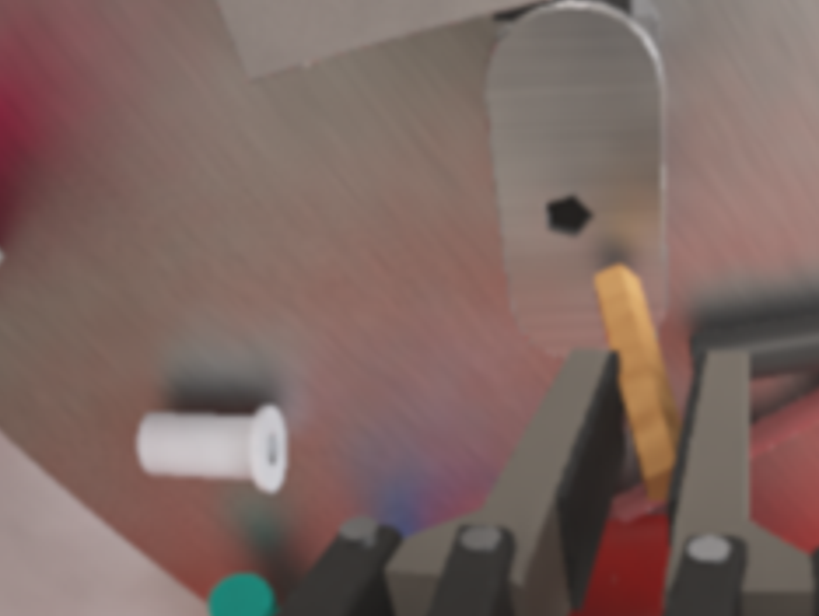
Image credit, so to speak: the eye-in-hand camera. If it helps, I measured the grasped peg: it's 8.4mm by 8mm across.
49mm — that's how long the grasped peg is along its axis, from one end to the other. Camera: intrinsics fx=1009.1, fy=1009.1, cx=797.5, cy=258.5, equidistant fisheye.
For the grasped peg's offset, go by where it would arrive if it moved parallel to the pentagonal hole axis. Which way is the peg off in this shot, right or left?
It's off to the right.
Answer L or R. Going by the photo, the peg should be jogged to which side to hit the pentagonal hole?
L
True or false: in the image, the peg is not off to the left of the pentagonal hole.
True
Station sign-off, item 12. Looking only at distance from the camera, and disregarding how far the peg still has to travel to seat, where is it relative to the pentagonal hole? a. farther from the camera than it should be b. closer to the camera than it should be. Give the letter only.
a
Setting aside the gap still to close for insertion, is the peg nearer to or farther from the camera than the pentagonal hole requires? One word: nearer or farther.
farther
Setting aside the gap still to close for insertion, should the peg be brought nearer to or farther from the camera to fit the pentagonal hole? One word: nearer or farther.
nearer
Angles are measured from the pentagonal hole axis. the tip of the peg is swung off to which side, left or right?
left
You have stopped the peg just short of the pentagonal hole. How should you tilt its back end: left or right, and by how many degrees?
Left, 10°
